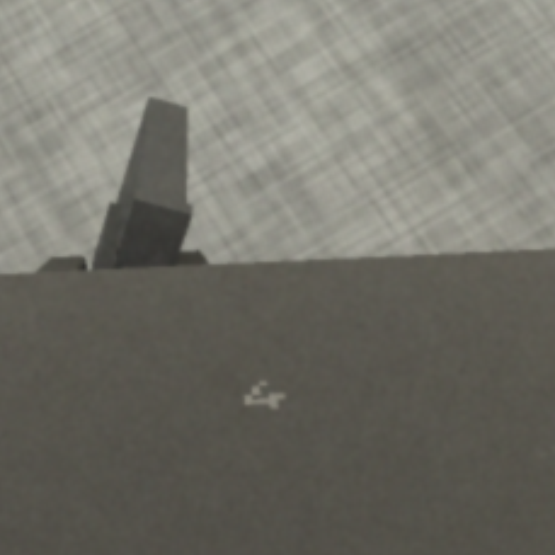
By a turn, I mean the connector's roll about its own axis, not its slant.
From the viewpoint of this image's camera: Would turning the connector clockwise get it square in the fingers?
no
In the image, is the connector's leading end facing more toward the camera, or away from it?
away
